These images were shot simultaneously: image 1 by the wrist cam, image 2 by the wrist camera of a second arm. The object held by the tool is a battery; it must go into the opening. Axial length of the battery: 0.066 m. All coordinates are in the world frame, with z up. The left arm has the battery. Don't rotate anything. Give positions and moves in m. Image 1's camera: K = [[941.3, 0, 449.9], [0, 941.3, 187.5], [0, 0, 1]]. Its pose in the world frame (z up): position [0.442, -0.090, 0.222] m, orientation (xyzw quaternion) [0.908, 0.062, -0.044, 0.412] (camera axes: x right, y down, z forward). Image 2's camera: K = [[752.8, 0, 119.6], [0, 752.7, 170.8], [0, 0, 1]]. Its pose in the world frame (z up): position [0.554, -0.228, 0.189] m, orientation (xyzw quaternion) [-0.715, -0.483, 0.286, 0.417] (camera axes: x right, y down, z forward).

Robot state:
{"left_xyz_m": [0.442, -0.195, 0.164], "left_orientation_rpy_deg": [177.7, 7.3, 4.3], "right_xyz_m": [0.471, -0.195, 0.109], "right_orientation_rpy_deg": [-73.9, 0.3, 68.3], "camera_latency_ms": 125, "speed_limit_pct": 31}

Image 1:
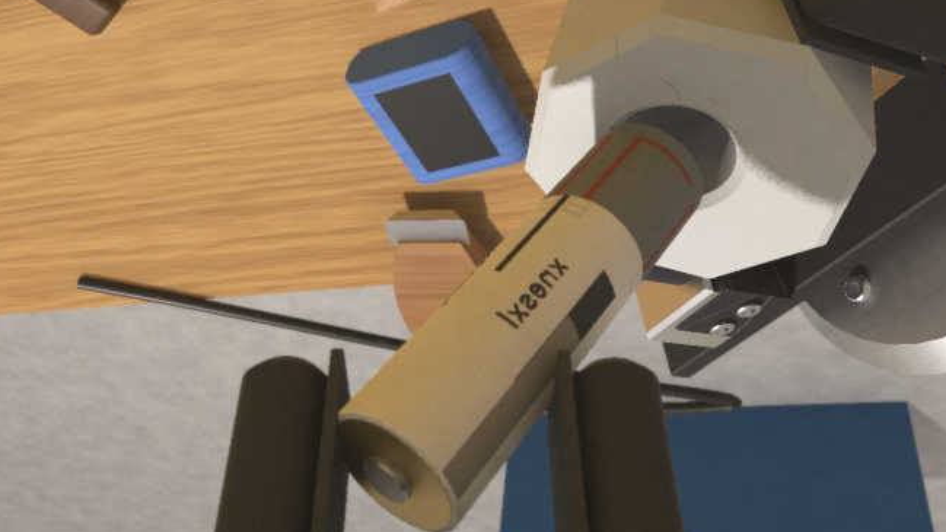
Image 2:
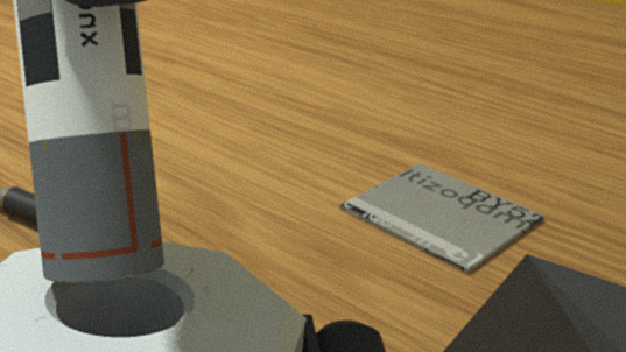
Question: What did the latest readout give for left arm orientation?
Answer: [177.7, 7.3, 4.3]

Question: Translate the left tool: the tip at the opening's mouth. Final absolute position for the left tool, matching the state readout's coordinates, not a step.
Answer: [0.445, -0.194, 0.161]

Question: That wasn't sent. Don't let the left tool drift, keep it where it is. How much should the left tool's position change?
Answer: [0.000, 0.000, 0.000]
